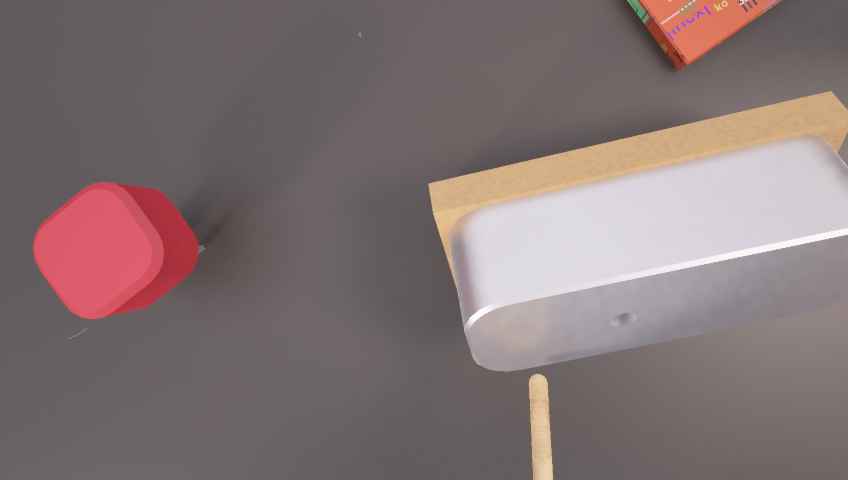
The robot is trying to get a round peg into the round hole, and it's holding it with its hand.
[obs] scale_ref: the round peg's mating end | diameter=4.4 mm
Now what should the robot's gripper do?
Tilt the round peg's tail end 11° to the right and 2° toward the viewer, pivoting on its tip. Move the round peg 23.0 mm to the right and 10.0 mm toward the viewer. Then guide it straight in.
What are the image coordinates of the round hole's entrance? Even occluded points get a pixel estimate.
[623, 319]
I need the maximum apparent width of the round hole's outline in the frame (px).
27 px
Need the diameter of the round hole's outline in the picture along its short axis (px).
12 px
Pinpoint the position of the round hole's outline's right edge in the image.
[637, 316]
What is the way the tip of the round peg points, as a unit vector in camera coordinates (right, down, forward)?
[0.05, -0.84, 0.54]
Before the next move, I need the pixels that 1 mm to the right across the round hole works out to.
4.5
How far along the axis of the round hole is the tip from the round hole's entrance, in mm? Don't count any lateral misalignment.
3.5 mm
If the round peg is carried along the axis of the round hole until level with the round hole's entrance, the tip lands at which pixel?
[534, 361]
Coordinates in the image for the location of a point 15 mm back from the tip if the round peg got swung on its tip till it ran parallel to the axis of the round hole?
[552, 434]
